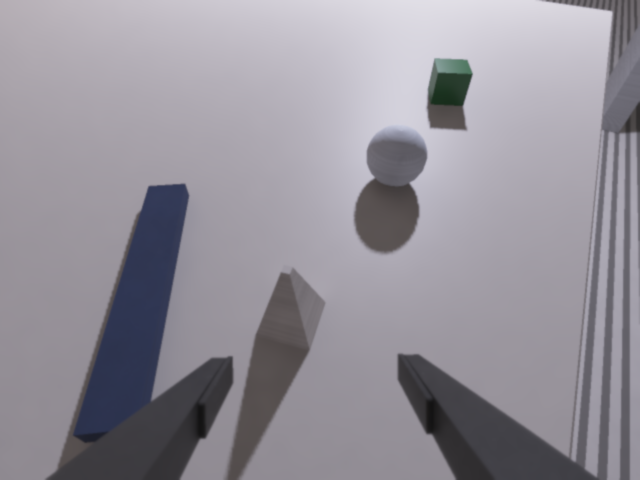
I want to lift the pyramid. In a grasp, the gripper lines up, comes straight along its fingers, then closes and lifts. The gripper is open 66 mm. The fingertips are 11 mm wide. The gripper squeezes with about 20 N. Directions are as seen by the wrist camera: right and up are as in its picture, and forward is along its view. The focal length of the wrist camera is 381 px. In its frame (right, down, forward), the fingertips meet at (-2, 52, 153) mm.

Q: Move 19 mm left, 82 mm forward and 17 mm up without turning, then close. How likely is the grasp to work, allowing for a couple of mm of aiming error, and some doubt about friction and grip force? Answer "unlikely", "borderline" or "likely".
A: likely
